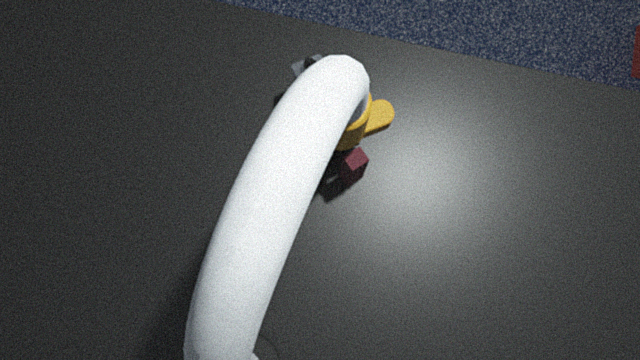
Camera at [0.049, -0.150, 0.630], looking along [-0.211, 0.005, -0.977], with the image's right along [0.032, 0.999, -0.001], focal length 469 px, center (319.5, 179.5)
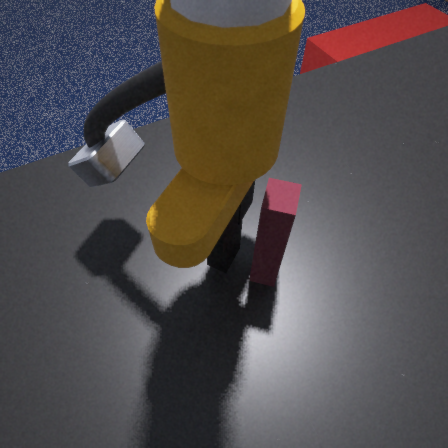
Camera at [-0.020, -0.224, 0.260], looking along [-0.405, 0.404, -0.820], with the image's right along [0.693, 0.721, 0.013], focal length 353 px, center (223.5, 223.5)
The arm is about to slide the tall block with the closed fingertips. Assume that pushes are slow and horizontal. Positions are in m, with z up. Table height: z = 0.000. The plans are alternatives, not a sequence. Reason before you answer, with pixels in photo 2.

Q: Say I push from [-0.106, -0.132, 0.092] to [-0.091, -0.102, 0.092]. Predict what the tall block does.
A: Center of mass: [271, 239]
Path: [230, 212] to [284, 200]
The push is 0.092 m up, and the edge of the base is 0.012 m past the center of mass.
Tipping takes table friction over about 0.1, and most tables have more.
Answer: It starts to tip over.

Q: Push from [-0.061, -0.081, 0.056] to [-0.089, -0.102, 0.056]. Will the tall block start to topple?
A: Center of mass: [271, 239]
Path: [329, 241] to [277, 233]
The push is 0.056 m up, and the edge of the base is 0.010 m past the center of mass.
Tipping takes table friction over about 0.2, and most tables have more.
Answer: Yes.
